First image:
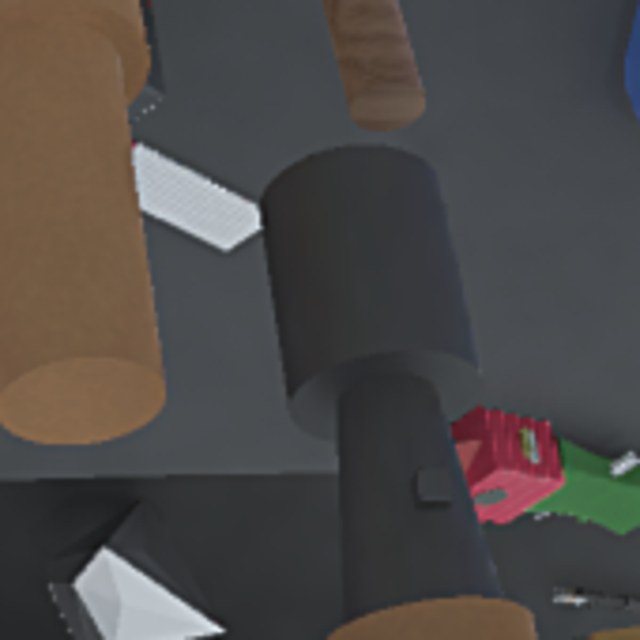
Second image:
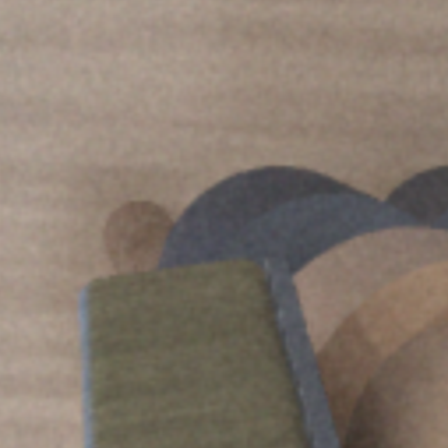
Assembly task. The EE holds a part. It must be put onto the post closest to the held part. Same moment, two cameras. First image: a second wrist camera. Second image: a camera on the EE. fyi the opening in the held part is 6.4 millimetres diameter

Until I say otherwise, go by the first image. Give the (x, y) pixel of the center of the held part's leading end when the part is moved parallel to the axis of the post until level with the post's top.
(338, 150)
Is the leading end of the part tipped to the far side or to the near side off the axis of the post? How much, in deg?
near side, 2 degrees
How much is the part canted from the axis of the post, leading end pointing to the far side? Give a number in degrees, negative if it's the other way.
-2
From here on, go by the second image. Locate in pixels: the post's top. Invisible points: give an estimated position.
(216, 363)
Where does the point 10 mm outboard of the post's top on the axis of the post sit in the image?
(236, 396)
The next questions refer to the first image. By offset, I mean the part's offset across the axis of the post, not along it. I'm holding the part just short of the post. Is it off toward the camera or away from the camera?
It's off away from the camera.
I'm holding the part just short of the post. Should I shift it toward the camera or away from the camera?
I should shift it toward the camera.
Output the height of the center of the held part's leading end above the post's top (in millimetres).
4.9 mm
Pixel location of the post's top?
(387, 107)
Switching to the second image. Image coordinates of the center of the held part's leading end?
(276, 288)
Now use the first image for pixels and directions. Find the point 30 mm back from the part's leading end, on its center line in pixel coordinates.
(412, 547)
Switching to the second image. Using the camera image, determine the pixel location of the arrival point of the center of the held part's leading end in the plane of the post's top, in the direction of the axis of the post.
(265, 275)
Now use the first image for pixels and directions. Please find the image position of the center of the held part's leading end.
(349, 197)
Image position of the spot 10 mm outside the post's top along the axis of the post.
(413, 206)
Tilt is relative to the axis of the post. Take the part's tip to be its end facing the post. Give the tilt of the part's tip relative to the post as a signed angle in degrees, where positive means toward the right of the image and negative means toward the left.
+2°
